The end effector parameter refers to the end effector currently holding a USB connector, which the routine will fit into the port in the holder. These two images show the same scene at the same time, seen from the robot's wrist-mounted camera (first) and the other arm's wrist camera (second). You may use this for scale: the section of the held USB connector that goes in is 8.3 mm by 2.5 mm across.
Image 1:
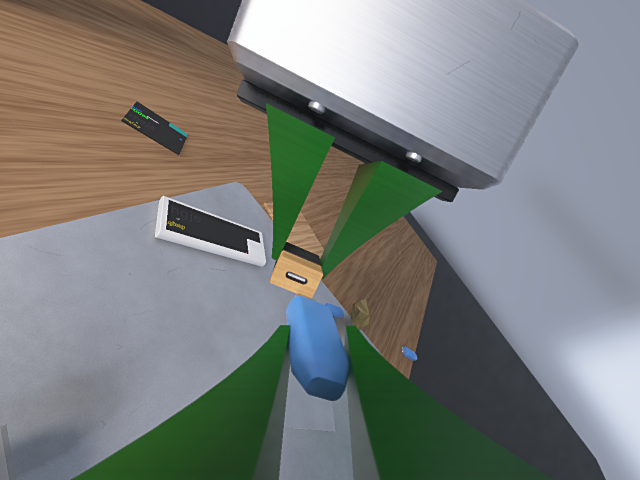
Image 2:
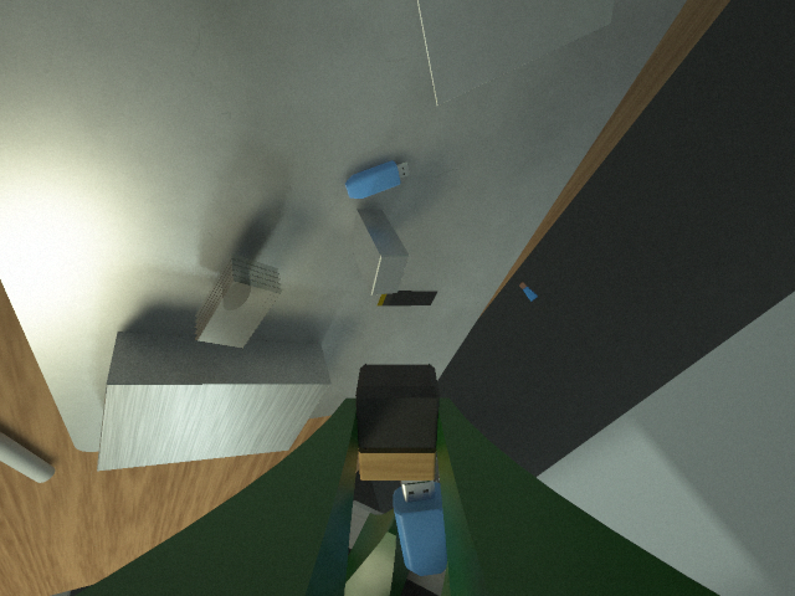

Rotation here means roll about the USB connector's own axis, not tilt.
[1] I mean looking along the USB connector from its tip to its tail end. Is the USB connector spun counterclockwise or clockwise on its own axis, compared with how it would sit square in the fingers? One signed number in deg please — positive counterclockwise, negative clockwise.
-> 27
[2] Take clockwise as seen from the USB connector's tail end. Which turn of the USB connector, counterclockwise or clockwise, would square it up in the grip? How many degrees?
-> counterclockwise, 27 deg
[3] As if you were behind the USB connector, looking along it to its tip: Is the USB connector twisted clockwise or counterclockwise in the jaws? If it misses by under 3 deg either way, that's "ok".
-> clockwise
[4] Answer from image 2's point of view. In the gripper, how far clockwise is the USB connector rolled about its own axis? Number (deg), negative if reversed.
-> -27
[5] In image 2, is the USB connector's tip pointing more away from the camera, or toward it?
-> toward
